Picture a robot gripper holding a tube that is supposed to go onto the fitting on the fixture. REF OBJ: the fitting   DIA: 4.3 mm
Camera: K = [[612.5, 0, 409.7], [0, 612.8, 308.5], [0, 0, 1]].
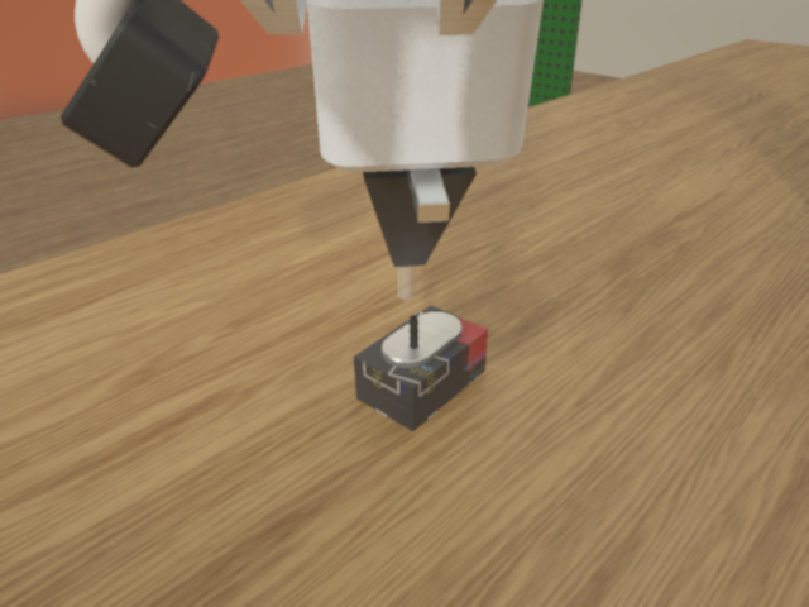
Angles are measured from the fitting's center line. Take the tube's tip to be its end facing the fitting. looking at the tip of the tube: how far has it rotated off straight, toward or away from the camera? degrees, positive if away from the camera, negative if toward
+8°
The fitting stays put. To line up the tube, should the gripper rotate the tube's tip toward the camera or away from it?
Rotate the tip 8° toward the camera.
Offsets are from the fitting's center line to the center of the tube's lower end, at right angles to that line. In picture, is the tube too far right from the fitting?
No
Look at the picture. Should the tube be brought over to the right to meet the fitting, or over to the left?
right
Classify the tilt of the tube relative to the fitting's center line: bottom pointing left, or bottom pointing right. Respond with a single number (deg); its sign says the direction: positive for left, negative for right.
+1
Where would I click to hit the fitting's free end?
x=413, y=317
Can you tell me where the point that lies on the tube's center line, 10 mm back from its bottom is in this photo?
x=406, y=275
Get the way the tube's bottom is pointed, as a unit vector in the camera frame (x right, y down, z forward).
[0.00, 0.76, 0.65]
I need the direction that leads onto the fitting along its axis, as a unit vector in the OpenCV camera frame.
[0.01, 0.84, 0.54]
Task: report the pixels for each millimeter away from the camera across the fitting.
1.3
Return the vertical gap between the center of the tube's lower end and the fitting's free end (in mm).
11 mm
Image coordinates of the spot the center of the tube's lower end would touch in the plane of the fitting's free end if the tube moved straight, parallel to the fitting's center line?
x=407, y=317
